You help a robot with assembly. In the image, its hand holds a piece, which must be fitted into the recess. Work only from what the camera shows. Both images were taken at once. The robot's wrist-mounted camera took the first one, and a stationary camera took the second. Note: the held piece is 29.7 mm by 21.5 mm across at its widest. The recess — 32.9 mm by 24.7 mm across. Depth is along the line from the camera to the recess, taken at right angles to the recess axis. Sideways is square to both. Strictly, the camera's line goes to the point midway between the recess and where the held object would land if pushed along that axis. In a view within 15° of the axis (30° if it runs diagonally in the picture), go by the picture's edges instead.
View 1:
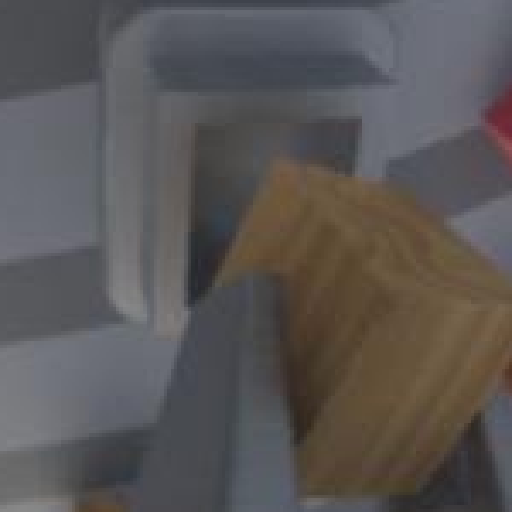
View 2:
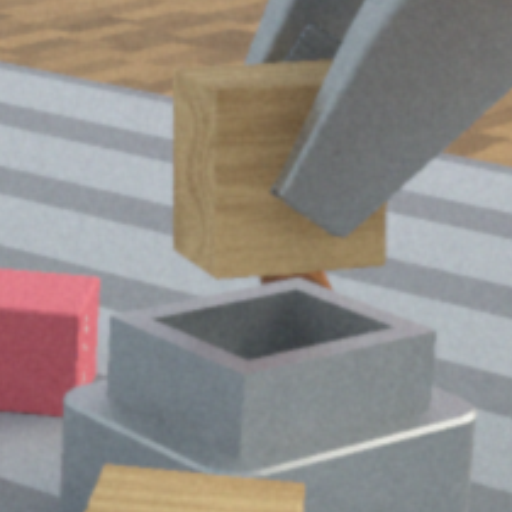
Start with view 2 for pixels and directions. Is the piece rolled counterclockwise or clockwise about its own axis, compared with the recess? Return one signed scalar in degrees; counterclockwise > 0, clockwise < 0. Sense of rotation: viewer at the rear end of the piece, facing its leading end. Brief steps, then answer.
Across its leading end, its midline runs from (193, 265) to (359, 251)
Matched to the recess, that would run from (209, 272) to (342, 245)
So it's rolled about 21° clockwise
Final answer: -21
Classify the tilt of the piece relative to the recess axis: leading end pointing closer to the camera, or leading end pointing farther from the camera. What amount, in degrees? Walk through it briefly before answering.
If it were straight, the piece would be seen about 73° from end-on
It's seen about 76° from end-on
Its rear end leans 76 - 73 = 3° farther from the camera, so its leading end points closer to the camera
Final answer: 3 degrees closer
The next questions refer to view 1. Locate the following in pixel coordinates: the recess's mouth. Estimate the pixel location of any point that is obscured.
(271, 219)
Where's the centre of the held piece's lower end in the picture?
(297, 263)
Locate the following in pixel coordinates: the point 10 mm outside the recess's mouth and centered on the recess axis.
(292, 256)
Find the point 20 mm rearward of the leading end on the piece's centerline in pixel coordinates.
(362, 351)
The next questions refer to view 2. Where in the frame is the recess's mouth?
(273, 323)
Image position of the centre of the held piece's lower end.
(277, 258)
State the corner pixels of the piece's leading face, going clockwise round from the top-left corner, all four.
(172, 250), (335, 237), (385, 266), (215, 280)
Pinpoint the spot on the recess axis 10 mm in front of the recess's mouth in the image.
(276, 266)
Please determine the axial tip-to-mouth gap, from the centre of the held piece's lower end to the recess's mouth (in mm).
11.2
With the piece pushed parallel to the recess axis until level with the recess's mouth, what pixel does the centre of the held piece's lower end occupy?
(273, 321)
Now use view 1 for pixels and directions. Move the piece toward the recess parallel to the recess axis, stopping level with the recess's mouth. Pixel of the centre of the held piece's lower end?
(274, 221)
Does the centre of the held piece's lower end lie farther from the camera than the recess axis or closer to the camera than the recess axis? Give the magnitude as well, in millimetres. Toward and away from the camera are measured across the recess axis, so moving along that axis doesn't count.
0.7 mm farther
